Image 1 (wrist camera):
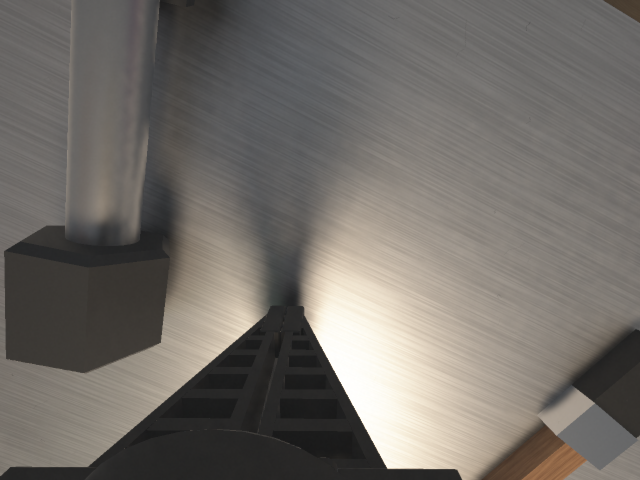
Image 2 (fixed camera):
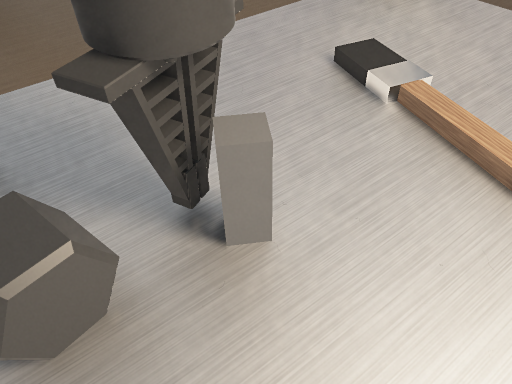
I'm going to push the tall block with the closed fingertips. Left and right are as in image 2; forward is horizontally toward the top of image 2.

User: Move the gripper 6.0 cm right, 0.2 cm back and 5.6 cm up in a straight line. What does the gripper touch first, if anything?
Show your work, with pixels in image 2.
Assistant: Path of the gripper's tip: (191, 195) to (315, 101)
Height above the table: 0.8 cm to 6.4 cm
After 1.8 cm, a finger hits the tall block at (213, 117).
Answer: The tall block
